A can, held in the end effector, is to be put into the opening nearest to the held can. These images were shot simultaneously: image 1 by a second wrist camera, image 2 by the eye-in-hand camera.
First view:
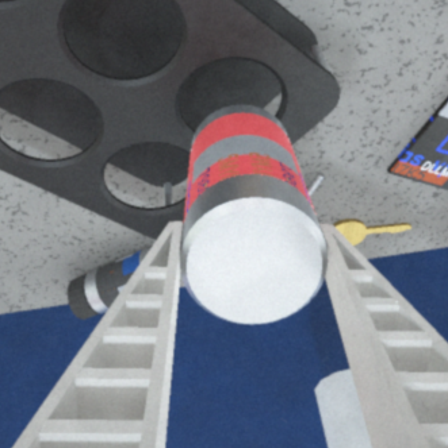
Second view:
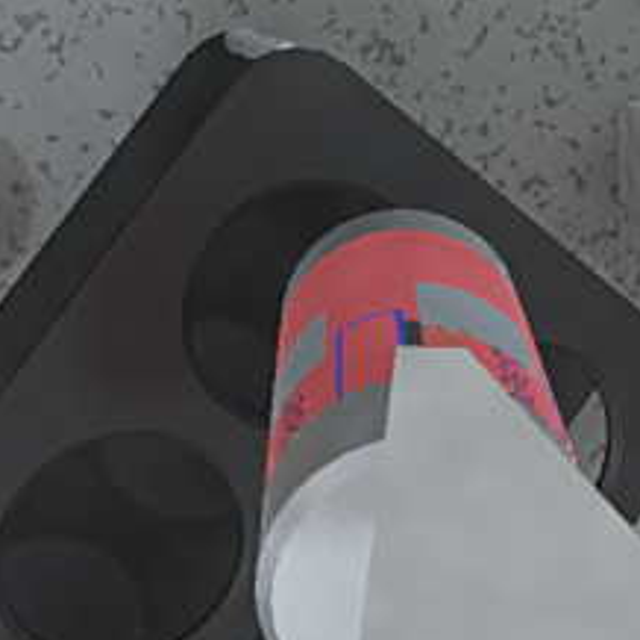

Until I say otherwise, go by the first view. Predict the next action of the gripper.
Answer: Tilt the can's tail end 19.5 degrees away from the camera, pivoting on its leading end. Shift the can 11.0 mm toward the camera. Then push it straight in.
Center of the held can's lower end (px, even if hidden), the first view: (240, 149)
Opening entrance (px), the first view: (231, 105)
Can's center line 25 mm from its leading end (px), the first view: (243, 175)
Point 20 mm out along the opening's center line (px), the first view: (237, 134)
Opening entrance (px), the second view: (311, 309)
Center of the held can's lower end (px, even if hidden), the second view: (399, 317)
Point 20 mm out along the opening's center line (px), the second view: (347, 341)
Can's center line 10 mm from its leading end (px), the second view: (402, 341)
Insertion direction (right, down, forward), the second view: [-0.33, -0.21, 0.92]
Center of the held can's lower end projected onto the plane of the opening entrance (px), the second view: (366, 292)
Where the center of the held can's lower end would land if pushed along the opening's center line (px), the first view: (235, 124)
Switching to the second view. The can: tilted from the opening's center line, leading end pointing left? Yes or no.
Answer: No
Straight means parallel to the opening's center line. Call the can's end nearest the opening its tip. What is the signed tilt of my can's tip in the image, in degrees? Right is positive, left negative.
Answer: 18.7°
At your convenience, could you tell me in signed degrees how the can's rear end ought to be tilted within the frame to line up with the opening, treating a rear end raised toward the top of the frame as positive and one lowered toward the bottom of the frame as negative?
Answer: +5.6°
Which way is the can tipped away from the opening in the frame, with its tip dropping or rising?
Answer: rising
